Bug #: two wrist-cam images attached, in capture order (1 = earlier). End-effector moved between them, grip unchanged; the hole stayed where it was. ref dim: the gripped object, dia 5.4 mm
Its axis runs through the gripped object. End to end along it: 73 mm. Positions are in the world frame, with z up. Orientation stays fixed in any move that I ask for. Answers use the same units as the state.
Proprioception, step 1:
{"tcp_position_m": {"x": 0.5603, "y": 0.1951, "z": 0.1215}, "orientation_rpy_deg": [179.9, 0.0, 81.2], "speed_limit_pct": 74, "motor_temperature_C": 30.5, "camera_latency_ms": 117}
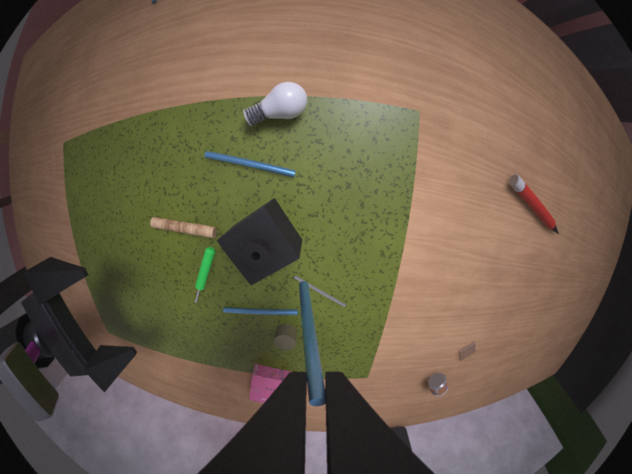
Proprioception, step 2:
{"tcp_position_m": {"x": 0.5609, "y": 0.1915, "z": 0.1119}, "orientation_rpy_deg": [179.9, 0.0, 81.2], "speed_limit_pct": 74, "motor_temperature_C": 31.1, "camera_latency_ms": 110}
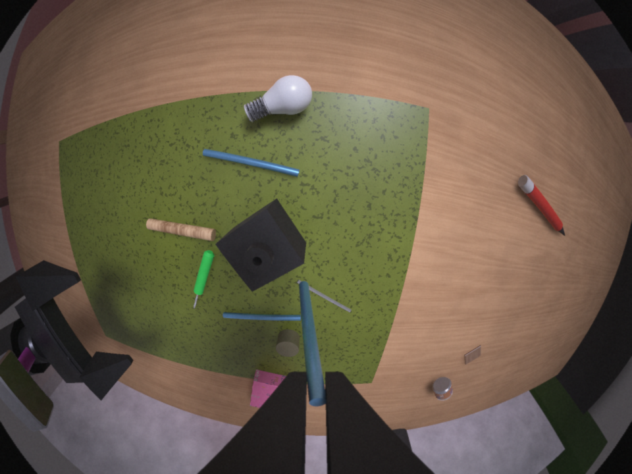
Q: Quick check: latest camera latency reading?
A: 110 ms
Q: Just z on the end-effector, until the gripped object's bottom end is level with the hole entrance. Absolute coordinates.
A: {"x": 0.5609, "y": 0.1915, "z": 0.1046}
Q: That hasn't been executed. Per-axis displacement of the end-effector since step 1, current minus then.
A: {"x": 0.0006, "y": -0.0036, "z": -0.0096}
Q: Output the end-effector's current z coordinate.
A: 0.1119 m
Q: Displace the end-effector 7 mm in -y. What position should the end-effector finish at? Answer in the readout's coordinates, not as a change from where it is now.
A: {"x": 0.5609, "y": 0.1845, "z": 0.1119}
